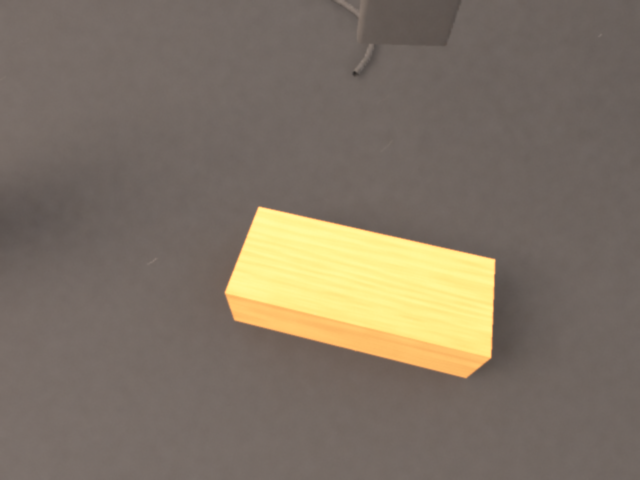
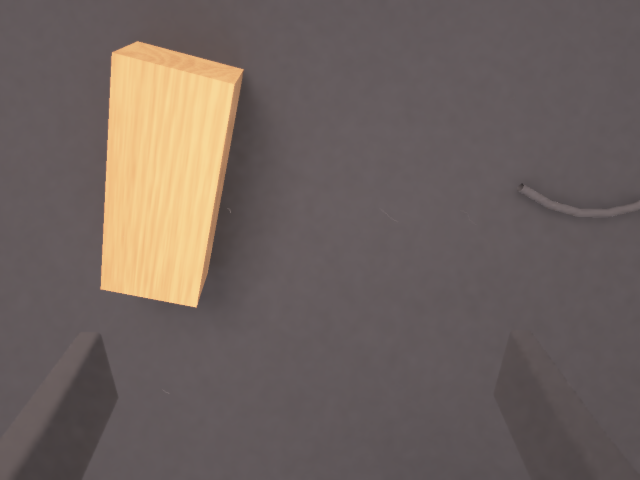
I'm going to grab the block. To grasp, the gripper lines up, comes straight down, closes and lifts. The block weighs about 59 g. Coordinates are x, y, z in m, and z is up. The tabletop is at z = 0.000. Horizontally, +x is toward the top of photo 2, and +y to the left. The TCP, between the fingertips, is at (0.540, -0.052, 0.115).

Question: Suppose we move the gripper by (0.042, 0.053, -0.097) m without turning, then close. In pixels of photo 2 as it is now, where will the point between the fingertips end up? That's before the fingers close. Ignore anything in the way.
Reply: (149, 72)

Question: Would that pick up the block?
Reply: Yes.

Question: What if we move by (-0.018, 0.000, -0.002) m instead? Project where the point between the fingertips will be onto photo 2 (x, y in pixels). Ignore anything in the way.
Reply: (308, 416)

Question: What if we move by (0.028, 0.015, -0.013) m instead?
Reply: (230, 217)

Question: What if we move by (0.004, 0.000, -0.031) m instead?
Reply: (307, 269)

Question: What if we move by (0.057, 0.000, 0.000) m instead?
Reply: (303, 88)

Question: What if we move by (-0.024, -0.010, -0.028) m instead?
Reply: (345, 357)

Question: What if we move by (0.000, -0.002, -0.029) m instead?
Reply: (315, 287)

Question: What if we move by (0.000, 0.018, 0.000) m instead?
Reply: (224, 367)

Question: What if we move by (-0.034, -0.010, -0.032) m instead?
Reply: (341, 371)
